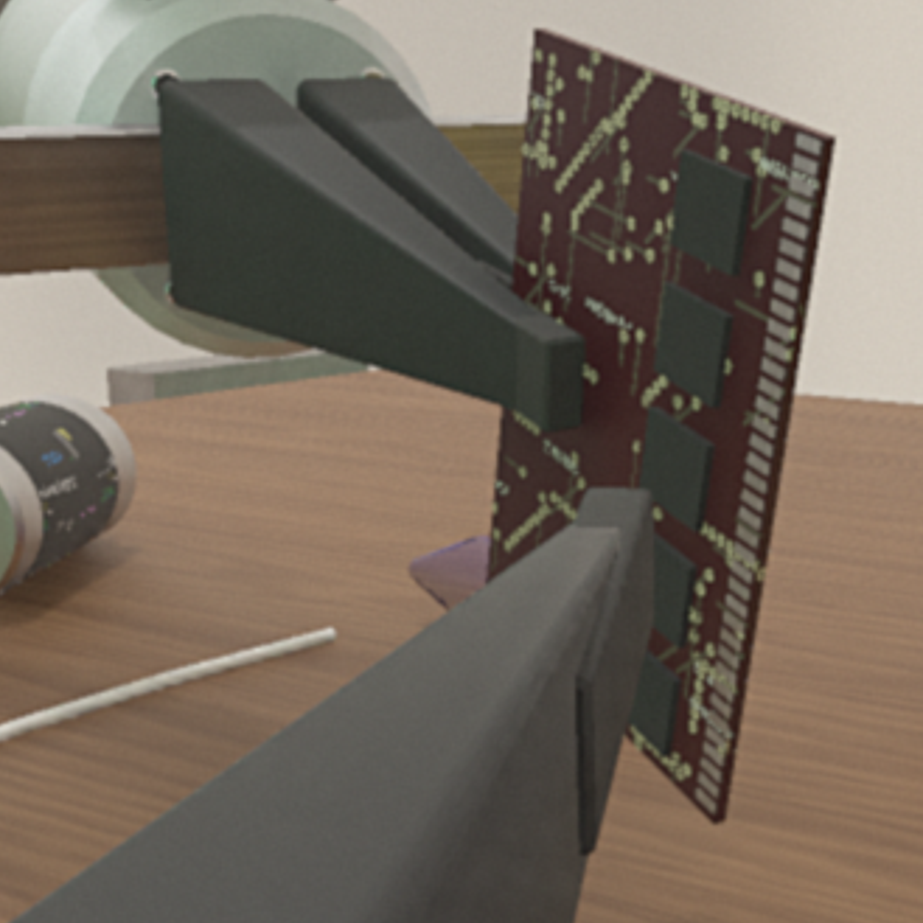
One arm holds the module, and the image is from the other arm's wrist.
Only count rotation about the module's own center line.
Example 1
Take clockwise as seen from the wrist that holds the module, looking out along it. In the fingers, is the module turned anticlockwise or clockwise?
Anticlockwise
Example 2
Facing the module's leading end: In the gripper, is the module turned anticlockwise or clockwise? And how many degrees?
Clockwise, 3 deg
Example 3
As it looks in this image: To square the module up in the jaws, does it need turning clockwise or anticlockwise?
Anticlockwise
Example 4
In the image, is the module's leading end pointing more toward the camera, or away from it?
Toward
